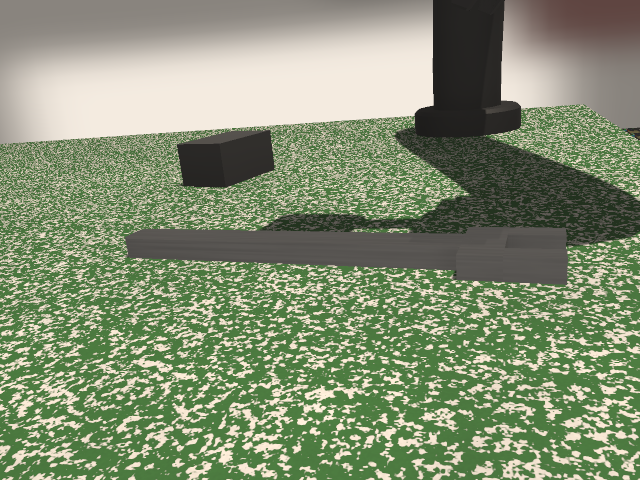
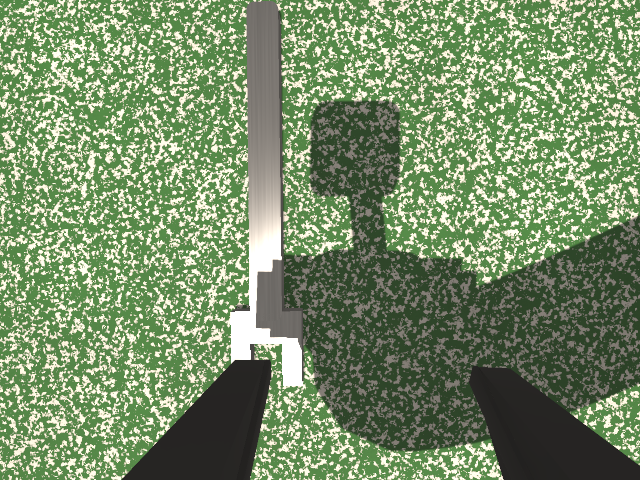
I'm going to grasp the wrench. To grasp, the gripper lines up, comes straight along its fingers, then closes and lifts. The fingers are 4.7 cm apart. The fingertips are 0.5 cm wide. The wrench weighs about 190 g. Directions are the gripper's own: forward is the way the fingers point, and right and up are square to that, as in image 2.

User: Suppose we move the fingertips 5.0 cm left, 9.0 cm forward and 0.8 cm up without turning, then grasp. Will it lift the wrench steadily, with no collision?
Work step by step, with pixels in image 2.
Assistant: Open fingertips: [191, 206] and [294, 208]
Their height above the table: 0.6 cm
Way in: clear.
The fingers overlap it by 0.4 cm from their tips.
Width at the pads: 1.3 cm
Once gripped, the pads press on it head-on.
Weight: about 190 g
Center of mass: [266, 211]
The pads can hold that.
Answer: Yes
